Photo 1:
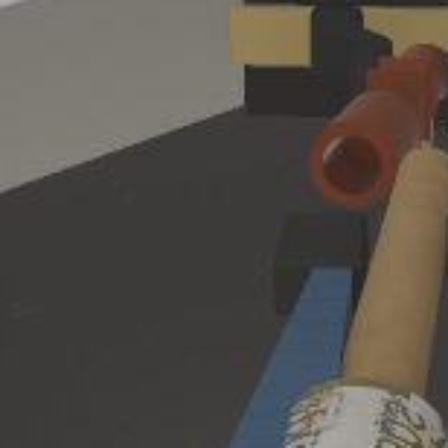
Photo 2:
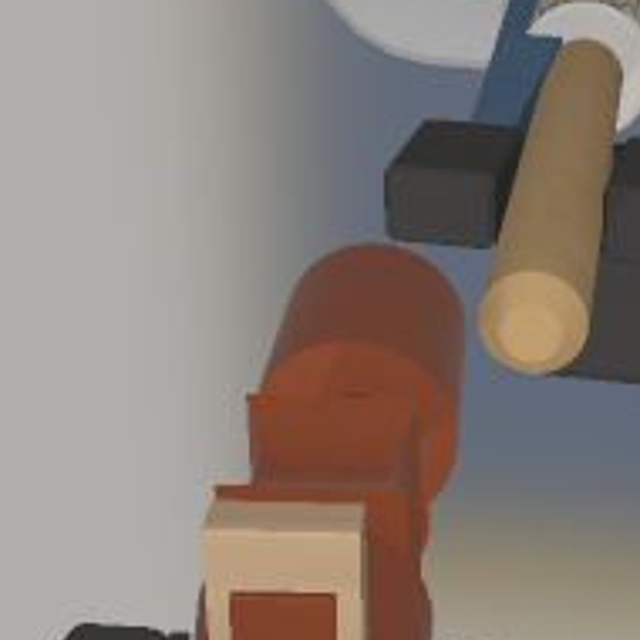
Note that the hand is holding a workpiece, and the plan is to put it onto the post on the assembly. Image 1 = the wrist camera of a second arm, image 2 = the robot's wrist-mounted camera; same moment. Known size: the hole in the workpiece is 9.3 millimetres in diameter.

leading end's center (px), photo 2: (376, 328)
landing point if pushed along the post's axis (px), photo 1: (351, 168)
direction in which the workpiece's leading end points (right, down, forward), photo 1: [-0.18, 0.22, -0.96]
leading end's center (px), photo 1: (352, 165)
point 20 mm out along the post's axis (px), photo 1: (438, 127)
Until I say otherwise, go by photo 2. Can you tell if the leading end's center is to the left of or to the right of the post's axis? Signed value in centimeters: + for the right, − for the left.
-1.13
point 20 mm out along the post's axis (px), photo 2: (505, 457)
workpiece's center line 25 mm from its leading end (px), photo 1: (386, 123)
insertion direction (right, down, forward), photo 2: [0.07, -0.52, 0.85]
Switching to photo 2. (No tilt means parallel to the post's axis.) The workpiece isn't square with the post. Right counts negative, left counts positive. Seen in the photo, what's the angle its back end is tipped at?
-4°
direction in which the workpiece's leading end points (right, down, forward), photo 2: [-0.02, -0.48, 0.88]
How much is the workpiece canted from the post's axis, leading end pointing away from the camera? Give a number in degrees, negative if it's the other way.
4
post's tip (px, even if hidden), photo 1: (429, 170)
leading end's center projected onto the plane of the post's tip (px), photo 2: (379, 321)
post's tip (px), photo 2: (530, 333)
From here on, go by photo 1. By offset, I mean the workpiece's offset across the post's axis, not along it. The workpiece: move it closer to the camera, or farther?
Closer
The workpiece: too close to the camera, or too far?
Too far
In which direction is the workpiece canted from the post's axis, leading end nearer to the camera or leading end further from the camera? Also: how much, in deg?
nearer, 1 deg
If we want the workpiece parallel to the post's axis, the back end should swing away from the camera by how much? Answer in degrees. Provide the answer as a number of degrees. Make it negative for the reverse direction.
-1
